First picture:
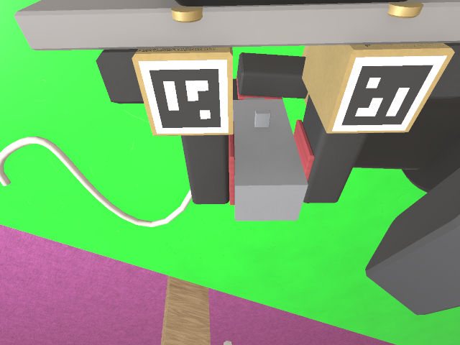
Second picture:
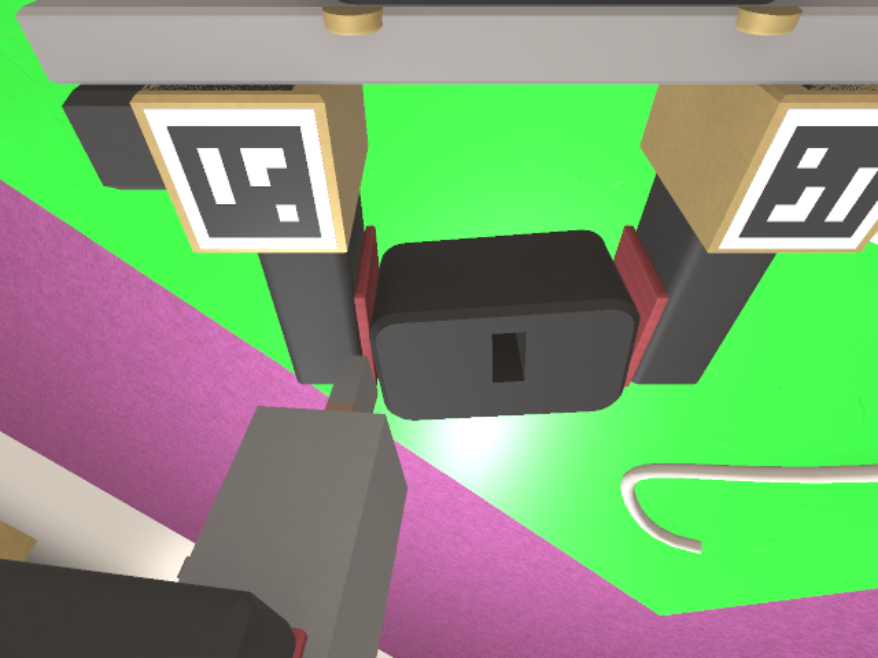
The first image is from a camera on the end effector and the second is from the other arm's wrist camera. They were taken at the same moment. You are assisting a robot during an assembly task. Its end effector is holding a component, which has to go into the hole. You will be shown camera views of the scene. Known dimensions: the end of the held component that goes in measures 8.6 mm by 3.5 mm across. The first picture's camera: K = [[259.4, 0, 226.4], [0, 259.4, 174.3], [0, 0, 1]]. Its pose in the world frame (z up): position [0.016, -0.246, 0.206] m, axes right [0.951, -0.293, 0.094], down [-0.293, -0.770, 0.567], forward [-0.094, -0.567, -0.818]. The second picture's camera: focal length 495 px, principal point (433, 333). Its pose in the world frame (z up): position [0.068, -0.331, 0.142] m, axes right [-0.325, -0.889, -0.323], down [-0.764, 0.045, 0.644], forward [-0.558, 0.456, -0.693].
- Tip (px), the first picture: (254, 101)
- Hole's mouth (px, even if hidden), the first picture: (251, 135)
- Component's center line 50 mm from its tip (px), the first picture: (266, 188)
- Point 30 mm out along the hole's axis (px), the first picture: (262, 185)
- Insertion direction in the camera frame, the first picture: [-0.10, -0.80, 0.59]
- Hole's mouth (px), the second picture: (508, 358)
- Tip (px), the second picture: (361, 373)
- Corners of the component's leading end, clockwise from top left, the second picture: (344, 355), (367, 356), (377, 390), (356, 389)
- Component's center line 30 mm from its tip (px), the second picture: (296, 594)
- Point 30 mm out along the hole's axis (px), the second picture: (541, 568)
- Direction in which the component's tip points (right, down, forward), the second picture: [0.14, -0.73, 0.67]
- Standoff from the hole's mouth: 0.8 mm
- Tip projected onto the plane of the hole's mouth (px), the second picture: (362, 369)
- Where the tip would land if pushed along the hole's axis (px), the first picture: (253, 100)

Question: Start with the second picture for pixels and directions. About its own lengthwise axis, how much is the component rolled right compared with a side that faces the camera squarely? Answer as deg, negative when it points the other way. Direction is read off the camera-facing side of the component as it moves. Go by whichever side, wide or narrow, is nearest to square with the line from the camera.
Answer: -22

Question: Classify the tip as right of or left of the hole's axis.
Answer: Left

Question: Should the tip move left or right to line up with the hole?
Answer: Right

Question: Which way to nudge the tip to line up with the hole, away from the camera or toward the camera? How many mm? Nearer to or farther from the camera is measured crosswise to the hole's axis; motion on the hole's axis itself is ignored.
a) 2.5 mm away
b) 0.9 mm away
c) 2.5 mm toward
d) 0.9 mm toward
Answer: c

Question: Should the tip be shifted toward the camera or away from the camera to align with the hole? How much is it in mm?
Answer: Toward, 2.5 mm

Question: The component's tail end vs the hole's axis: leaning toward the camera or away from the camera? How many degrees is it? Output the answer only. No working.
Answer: Away, 7°

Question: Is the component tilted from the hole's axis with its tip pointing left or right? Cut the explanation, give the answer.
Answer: Right

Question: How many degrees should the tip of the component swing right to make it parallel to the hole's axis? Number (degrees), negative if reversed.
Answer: -8

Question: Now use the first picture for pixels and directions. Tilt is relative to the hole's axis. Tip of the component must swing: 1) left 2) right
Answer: 1
